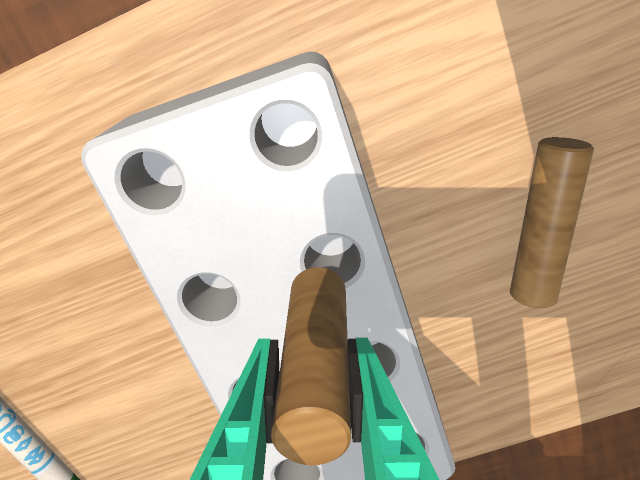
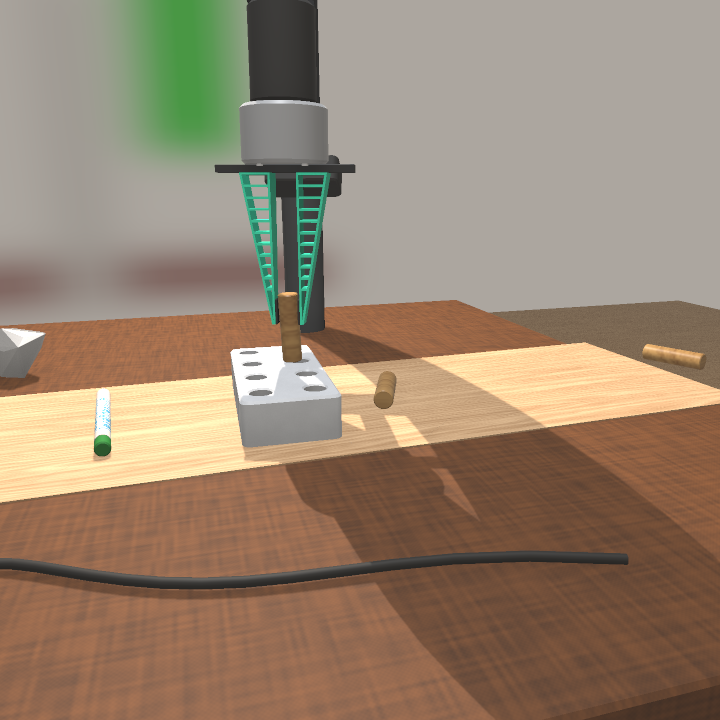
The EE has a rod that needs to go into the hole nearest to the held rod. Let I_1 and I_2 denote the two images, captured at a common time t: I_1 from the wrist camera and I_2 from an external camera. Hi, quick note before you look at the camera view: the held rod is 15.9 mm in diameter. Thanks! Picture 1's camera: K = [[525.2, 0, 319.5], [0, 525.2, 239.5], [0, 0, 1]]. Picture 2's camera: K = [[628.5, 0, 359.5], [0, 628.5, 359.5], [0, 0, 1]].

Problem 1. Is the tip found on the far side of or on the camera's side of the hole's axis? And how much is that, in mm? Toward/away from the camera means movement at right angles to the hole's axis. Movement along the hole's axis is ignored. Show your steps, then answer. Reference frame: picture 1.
Picture 1: tip at [318, 289], hole at [332, 262]
Picture 2: tip at [292, 360], hole at [299, 360]
Let g be the gap along the axis, d the offset away from picture 1's camera, and s the offset to the right in picture 1
s ≈ -4.4 mm
In picture 1 it looks 7.6 mm out along the axis: 0.46 g + 0.89 d + 0.03 s = 7.6
In picture 2 it looks 0.2 mm out along the axis: 0.97 g - 0.26 d - 0.04 s = 0.2
Solving: g = 2.1 mm, d = 7.6 mm
Answer: Far side, 7.6 mm
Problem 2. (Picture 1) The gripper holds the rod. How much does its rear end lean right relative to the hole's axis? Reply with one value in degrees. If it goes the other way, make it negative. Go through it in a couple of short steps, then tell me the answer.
Tip at [318, 289]
50 mm back along its center line: [312, 419]
If it were straight, that would be at [319, 413]
The difference has a component of 7.7 px left
At about 4.88 px/mm, that's 7.7 / 4.88 = 1.6 mm
Its rear end leans asin(1.6 / 50) = 2° that way, so its tip points right
Answer: -2
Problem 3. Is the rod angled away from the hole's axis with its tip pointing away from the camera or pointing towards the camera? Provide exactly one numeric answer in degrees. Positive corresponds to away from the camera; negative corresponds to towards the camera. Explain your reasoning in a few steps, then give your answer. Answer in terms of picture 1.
Tip at [318, 289]
50 mm back along its center line: [312, 419]
If it were straight, that would be at [319, 413]
The difference has a component of 6.2 px away from the camera
At about 3.74 px/mm, that's 6.2 / 3.74 = 1.7 mm
Its rear end leans asin(1.7 / 50) = 2° that way, so its tip points towards the camera
Answer: -2
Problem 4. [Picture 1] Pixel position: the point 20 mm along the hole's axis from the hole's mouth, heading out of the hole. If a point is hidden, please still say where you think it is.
[334, 298]
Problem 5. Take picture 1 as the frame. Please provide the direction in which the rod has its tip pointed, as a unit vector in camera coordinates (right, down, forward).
[0.02, -0.45, 0.89]
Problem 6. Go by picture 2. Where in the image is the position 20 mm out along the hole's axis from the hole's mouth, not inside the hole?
[298, 336]
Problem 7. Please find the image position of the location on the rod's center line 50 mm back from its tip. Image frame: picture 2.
[288, 300]
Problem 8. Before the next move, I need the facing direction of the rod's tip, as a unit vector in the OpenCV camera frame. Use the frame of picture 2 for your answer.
[0.04, 0.96, 0.29]
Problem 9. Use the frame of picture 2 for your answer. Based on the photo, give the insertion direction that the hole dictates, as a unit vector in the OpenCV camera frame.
[0.01, 0.96, 0.26]
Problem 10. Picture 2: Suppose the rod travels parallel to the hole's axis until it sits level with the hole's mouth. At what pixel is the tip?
[292, 362]
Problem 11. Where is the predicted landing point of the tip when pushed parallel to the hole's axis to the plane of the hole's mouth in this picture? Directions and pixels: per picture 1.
[318, 286]
